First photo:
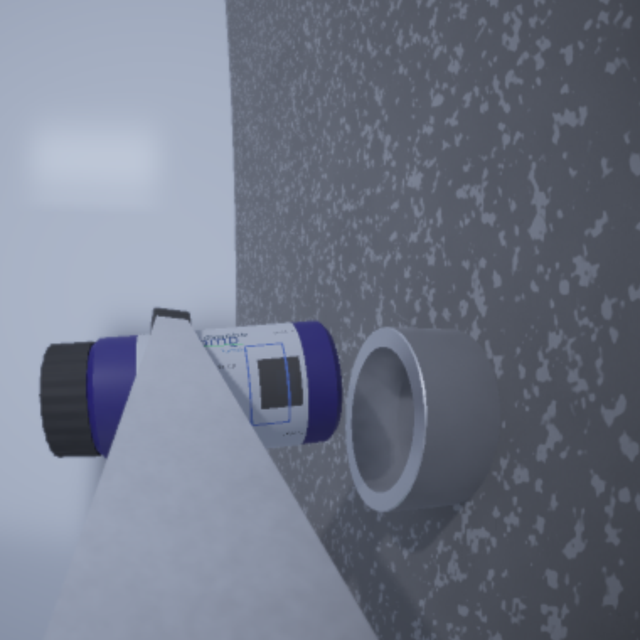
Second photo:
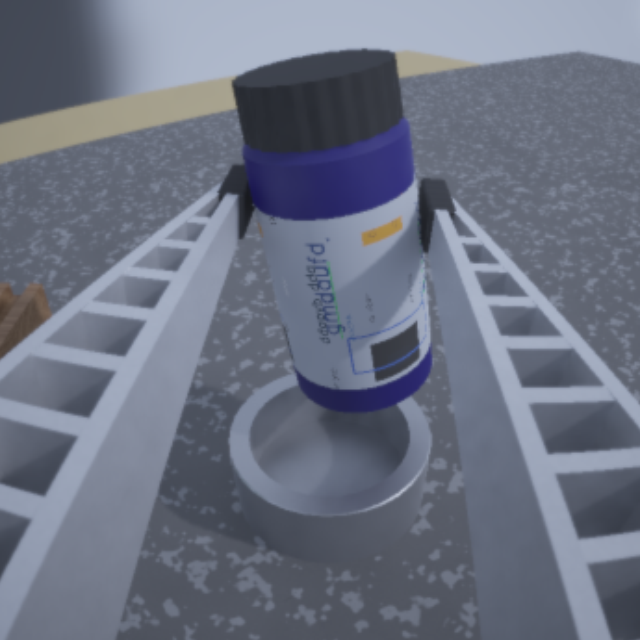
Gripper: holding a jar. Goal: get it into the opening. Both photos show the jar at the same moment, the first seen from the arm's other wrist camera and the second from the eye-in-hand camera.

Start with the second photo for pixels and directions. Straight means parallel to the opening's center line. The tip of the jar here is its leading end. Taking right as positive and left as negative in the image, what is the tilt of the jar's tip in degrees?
8°
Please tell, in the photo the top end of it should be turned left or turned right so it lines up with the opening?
right
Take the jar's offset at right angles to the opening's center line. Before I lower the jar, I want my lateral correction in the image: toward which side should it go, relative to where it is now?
The left.
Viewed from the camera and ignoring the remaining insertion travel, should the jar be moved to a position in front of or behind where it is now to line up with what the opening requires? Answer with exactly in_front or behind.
in_front
